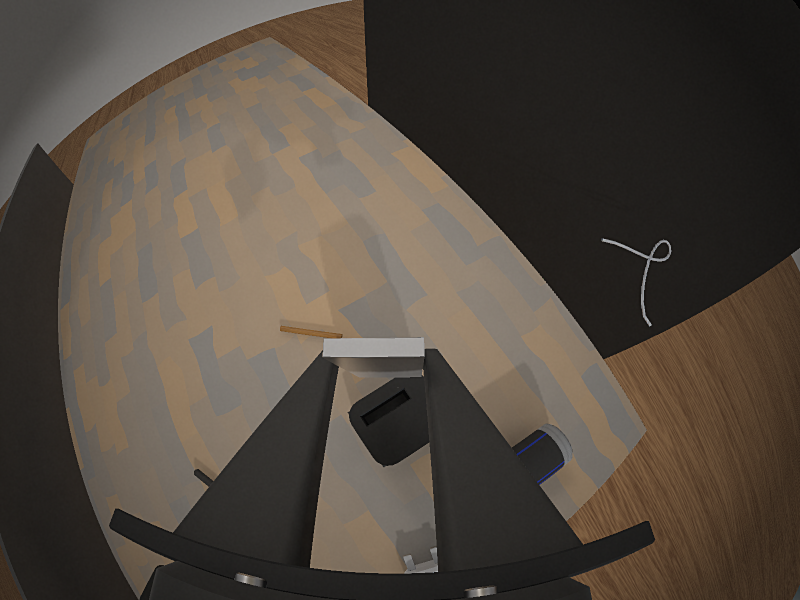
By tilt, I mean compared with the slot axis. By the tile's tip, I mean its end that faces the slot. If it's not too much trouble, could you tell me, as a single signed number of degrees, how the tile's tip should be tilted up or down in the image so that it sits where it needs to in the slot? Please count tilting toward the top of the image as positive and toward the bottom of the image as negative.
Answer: -4°

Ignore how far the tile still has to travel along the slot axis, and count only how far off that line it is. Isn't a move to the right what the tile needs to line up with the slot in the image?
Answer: No

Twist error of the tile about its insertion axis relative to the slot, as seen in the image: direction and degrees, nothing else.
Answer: clockwise 33°

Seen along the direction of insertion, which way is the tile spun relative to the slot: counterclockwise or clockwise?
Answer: It's spun clockwise.

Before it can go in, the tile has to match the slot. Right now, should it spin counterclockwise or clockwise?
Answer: counterclockwise

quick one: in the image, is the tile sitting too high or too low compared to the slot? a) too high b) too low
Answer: a

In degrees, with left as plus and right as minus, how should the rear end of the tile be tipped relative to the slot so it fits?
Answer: -5°

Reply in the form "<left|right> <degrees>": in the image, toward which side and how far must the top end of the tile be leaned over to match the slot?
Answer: right 5

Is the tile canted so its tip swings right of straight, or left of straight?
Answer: Right
